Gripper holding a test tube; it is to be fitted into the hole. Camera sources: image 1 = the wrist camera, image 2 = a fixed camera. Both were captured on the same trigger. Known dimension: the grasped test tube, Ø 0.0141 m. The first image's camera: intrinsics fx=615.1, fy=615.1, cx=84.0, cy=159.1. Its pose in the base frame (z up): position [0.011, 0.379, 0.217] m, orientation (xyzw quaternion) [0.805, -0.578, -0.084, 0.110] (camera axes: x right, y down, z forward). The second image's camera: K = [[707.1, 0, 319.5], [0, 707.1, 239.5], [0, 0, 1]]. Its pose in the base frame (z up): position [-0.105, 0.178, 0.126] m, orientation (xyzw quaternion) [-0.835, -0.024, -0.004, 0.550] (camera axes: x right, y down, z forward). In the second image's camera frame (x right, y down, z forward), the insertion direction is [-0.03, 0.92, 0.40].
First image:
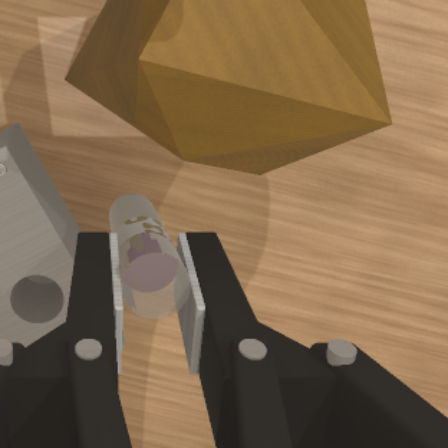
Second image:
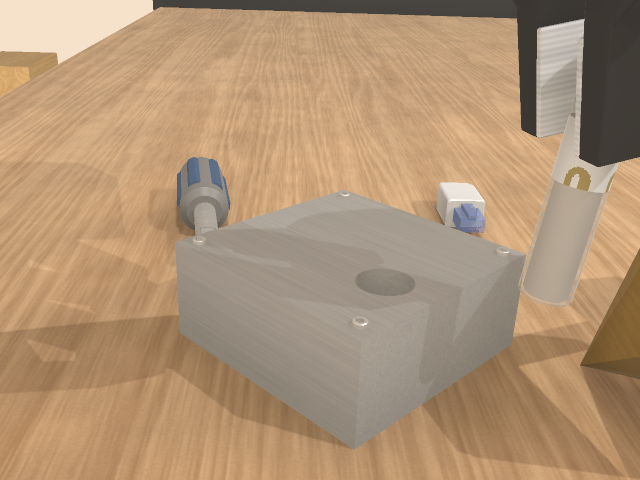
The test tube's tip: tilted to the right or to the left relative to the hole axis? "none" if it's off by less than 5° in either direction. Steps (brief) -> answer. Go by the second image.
Tip at [543, 295]
30 mm back along its center line: [578, 188]
If it were straight, that would be at [563, 188]
The difference has a component of 15.7 px to the right
At about 4.24 px/mm, that's 15.7 / 4.24 = 3.7 mm
Its tail end leans asin(3.7 / 30) = 7° that way, so its tip points to the left
So: left

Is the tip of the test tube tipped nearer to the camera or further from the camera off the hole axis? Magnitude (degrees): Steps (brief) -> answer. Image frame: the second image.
Tip at [543, 295]
30 mm back along its center line: [578, 188]
If it were straight, that would be at [563, 188]
The difference has a component of 2.4 px further from the camera
At about 1.31 px/mm, that's 2.4 / 1.31 = 1.8 mm
Its tail end leans asin(1.8 / 30) = 3° that way, so its tip points nearer to the camera
So: 3° nearer

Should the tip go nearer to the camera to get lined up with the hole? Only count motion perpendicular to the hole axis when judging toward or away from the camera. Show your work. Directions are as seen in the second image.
The second image: tip at [543, 295], hole at [385, 281]
The first image: tip at [131, 215], hole at [37, 299]
Let g be the gap along the axis, d the offset away from the second image's camera, and s the offset to the right in the second image
s ≈ 43.3 mm
In the second image it looks -0.2 mm out along the axis: 0.9 g + 0.44 d - 0.05 s = -0.2
In the first image it looks 24.2 mm across the axis (right is positive): -0.94 d + 0.34 s = 24.2
Solving: g = 7.1 mm, d = -10.1 mm
So: no
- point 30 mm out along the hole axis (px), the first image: [28, 351]
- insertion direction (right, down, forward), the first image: [0.01, -0.27, 0.96]
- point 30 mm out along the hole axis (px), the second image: [392, 184]
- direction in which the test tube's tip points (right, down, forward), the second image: [-0.17, 0.92, 0.36]
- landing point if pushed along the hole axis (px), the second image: [539, 319]
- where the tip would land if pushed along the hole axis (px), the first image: [130, 207]

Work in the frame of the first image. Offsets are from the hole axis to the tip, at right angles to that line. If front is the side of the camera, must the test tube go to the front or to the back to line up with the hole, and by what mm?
To the back, 33.3 mm.

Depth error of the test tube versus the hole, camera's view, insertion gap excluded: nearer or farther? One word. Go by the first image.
nearer
